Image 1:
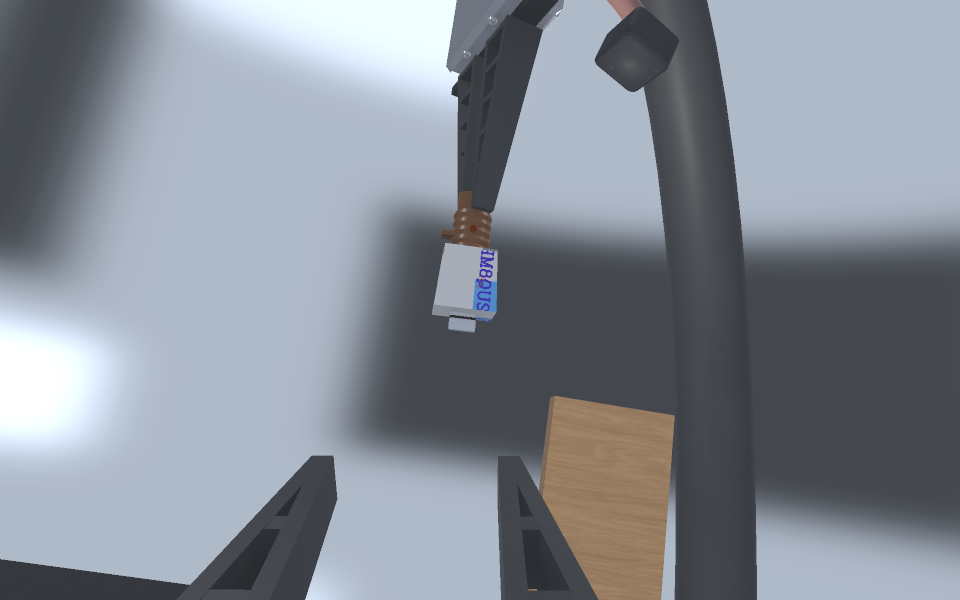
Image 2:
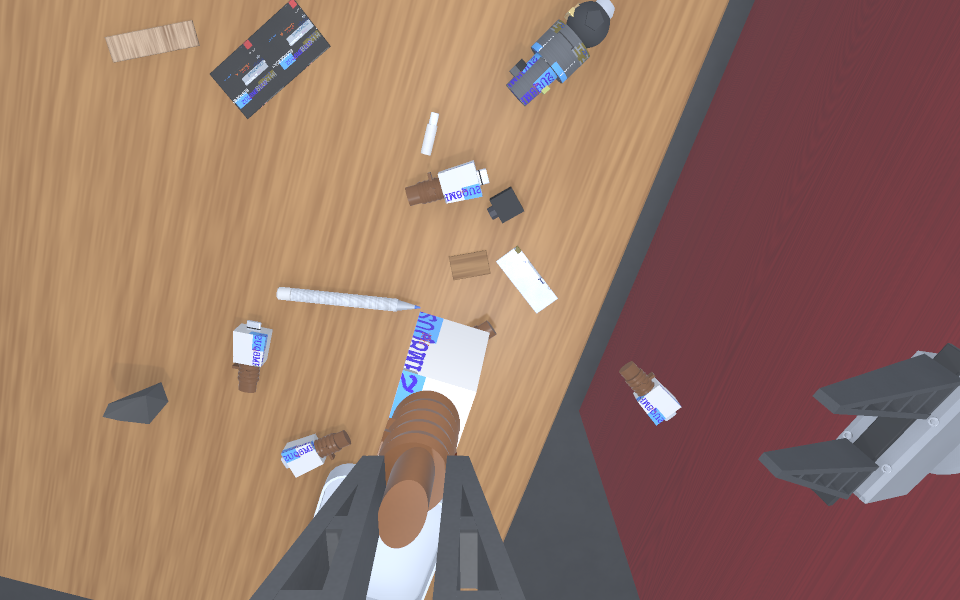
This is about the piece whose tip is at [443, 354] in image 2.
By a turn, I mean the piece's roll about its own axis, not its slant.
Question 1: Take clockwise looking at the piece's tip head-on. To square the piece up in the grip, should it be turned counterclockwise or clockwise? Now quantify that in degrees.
Clockwise, 17°

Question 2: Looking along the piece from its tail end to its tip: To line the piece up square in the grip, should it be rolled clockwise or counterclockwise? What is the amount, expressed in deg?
Counterclockwise, 17°

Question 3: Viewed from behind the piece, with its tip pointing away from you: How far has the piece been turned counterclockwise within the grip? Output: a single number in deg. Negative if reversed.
-17

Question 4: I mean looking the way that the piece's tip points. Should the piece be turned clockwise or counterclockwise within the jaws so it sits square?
Counterclockwise

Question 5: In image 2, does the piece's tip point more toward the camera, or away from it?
Away
